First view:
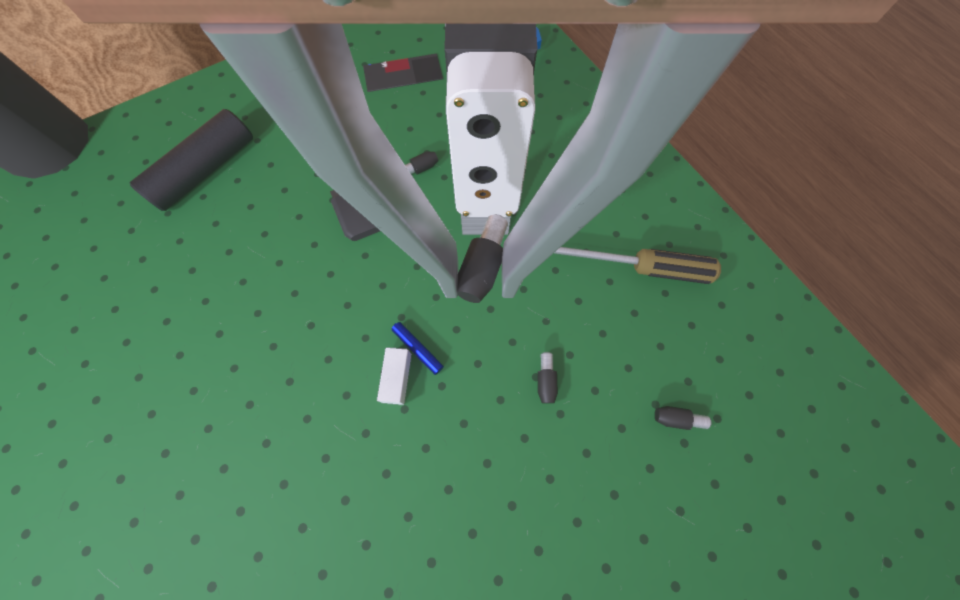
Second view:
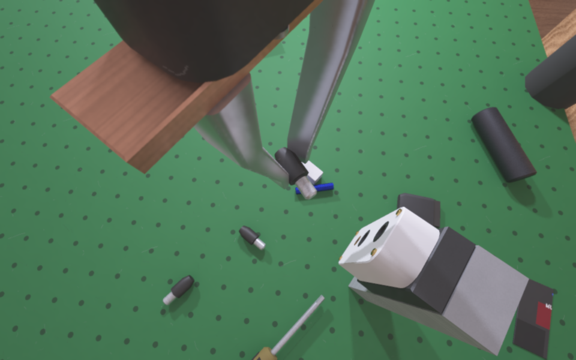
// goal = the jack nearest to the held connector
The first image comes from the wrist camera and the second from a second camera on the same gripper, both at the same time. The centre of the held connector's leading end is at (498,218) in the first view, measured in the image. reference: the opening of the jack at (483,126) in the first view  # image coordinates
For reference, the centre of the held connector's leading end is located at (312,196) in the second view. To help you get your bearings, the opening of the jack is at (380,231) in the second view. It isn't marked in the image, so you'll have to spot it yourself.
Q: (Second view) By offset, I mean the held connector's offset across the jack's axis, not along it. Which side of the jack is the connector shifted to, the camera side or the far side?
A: The far side, 1.2 mm.

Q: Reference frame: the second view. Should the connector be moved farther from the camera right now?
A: No

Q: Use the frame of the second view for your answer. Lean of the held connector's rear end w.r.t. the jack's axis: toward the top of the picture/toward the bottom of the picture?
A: up

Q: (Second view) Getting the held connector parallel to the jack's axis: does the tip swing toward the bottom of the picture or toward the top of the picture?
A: up

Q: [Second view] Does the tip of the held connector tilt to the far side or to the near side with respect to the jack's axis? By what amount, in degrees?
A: 5° to the near side

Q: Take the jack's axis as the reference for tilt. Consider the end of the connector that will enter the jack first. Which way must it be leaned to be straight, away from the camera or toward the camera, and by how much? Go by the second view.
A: Away from the camera, 5°
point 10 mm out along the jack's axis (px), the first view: (483,145)
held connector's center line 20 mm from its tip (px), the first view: (482,260)
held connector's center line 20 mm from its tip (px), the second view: (294,171)
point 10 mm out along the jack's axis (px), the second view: (365,220)
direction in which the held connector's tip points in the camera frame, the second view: [0.55, 0.79, -0.26]
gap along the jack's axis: 43.6 mm
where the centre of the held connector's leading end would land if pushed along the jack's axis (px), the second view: (373,240)
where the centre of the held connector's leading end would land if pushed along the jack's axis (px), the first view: (497,132)
